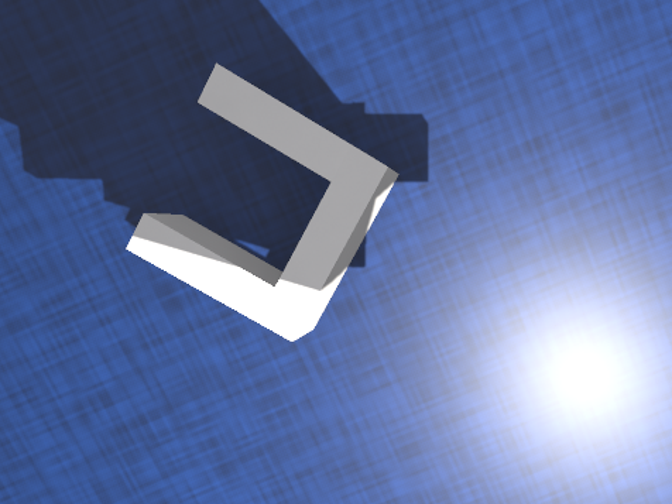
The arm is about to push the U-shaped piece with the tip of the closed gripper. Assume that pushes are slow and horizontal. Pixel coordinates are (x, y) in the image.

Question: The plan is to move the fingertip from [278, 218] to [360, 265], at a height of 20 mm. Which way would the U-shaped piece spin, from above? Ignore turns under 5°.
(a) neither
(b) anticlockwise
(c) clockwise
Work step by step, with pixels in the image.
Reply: In the image, it goes mostly right.
The center of mass is at [284, 218].
The push's line passes through the center of mass.
Pushing right, through the center of mass, slides it with almost no turn.
Answer: a
